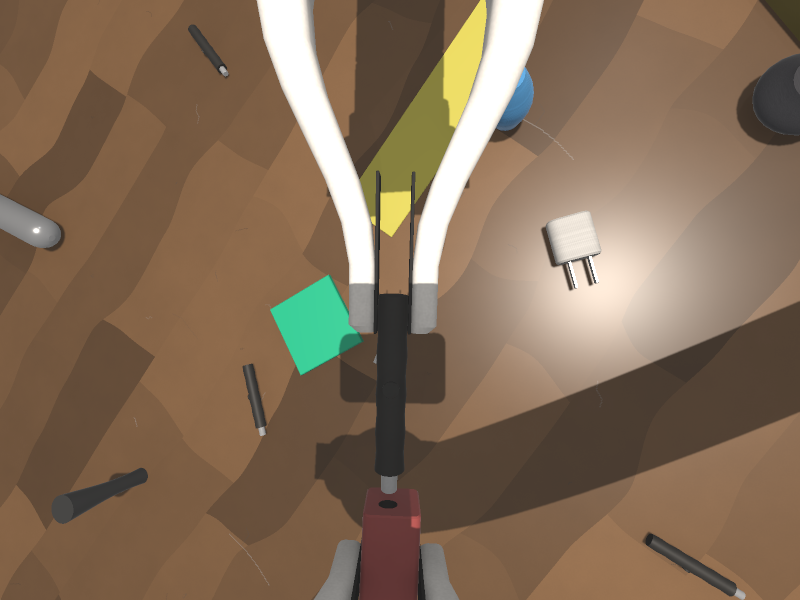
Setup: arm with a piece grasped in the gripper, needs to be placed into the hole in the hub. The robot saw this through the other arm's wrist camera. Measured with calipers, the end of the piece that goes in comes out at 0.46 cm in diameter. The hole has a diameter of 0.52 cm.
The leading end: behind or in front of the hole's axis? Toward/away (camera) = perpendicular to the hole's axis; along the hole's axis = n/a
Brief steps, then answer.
Leading end at (388, 489), hole at (388, 504)
Gap along the axis ≈ 3.1 mm
Pushed straight in, it lands at (388, 500)
Its miss has a component of 3.8 px away from the viewer
Scale that way ≈ 1.57 px/mm
Offset = 3.8 / 1.57 = 2.4 mm
Answer: behind
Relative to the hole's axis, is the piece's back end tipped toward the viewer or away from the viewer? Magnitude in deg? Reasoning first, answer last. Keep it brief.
If it were straight, the piece would be seen about 68° from end-on
It's seen about 58° from end-on
Its back end leans 68 - 58 = 10° toward the viewer, so its leading end points away from the viewer
Answer: 10° toward
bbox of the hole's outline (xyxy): [378, 500, 397, 508]
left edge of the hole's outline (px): (378, 503)
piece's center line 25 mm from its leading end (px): (390, 405)
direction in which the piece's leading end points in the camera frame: [-0.02, 0.99, 0.14]
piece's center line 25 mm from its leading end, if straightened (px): (392, 400)
